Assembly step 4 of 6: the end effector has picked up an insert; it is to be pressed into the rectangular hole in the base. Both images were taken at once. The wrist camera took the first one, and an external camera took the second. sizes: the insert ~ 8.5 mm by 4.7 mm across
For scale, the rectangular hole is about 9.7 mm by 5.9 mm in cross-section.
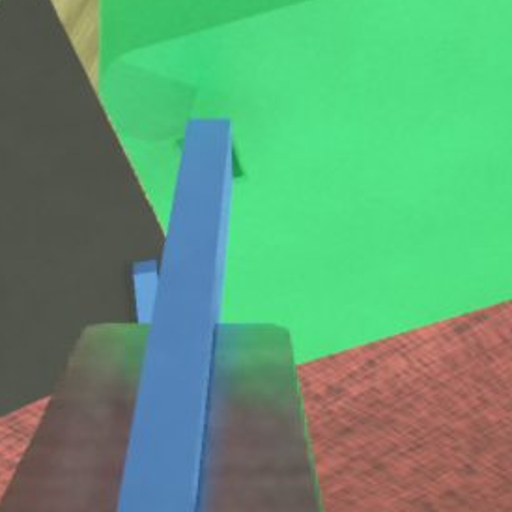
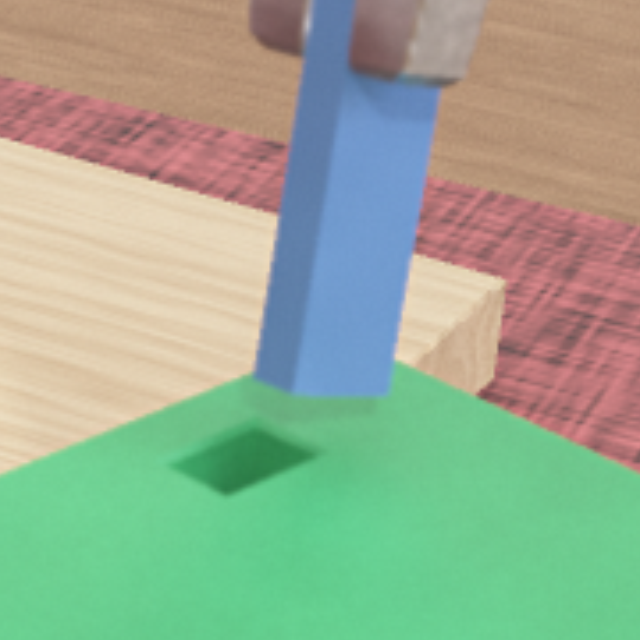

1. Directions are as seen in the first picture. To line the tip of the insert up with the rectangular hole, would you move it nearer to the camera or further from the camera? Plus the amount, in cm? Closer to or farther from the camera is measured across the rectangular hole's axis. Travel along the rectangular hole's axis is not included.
0.65 cm further

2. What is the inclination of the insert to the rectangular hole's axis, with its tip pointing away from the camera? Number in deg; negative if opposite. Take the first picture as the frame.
13

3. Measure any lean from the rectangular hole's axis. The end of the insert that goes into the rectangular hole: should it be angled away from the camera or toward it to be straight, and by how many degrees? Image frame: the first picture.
Toward the camera, 13°

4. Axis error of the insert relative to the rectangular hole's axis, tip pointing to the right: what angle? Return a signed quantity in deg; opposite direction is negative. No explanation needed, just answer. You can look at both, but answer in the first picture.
10

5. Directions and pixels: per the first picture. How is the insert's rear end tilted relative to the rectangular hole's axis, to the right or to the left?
left

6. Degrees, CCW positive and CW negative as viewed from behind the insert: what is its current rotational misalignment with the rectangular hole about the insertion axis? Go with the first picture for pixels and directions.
-13°

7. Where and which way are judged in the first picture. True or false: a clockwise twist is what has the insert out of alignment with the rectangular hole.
True

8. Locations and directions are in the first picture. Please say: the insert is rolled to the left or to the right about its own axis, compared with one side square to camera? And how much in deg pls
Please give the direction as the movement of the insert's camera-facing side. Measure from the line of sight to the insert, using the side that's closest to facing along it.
8 degrees left

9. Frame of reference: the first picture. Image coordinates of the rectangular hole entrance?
(210,161)

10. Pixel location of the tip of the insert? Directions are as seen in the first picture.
(210,151)

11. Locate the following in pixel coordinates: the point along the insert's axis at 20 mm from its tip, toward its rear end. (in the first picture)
(190,302)

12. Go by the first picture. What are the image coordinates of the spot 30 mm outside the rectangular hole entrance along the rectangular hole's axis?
(246,441)

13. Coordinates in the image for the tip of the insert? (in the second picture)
(320,387)

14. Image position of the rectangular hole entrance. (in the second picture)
(242,455)

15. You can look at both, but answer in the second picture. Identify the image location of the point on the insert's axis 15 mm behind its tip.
(355,176)

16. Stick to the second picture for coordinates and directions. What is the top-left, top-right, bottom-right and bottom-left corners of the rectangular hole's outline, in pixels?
(163,460), (258,420), (320,451), (226,492)

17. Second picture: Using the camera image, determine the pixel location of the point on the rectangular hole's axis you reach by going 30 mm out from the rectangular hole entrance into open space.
(282,50)

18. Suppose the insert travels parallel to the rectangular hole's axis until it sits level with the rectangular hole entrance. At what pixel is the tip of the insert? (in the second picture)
(315,435)

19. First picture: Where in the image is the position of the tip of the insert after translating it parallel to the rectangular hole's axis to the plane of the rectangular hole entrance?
(206,124)
